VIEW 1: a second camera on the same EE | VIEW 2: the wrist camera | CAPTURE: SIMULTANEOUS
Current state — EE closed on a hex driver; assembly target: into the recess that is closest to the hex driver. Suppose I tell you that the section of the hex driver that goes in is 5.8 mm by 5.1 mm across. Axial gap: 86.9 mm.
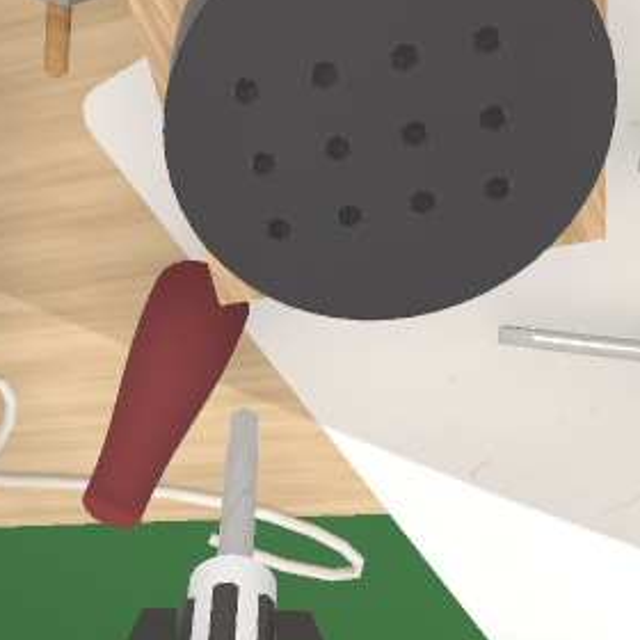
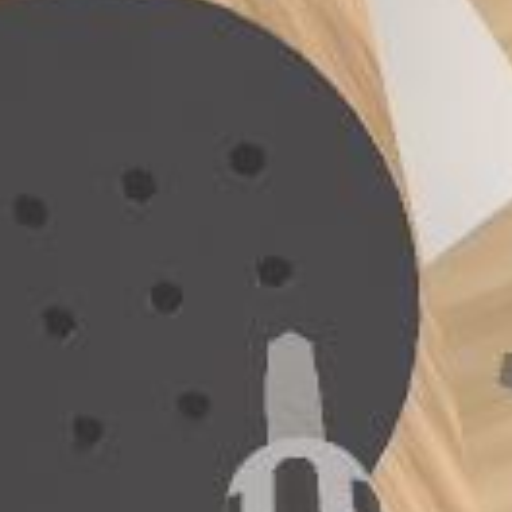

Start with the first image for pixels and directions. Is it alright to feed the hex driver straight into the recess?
No. Tilt the hex driver's tail end 7.4 degrees away from the viewer, pivoting on its leading end. Roll it 14.1 degrees anticlockwise, as seen from its tail end. Move the hex driver 1.9 mm to the right and 3.3 mm toward the viewer. Then slide it straight in.
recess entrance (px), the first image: (262, 163)
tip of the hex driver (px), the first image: (244, 419)
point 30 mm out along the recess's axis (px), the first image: (260, 234)
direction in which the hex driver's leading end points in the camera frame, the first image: [0.06, -0.64, 0.76]
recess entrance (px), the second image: (274, 274)
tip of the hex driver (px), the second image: (289, 354)
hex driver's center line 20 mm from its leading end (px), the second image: (293, 412)
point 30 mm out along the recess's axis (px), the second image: (273, 304)
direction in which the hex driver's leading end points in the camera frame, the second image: [-0.03, -0.32, 0.95]
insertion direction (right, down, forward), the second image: [-0.01, -0.20, 0.98]
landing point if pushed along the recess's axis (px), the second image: (286, 254)
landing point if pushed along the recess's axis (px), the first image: (254, 175)

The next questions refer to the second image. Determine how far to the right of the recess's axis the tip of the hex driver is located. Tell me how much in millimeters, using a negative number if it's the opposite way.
2.0
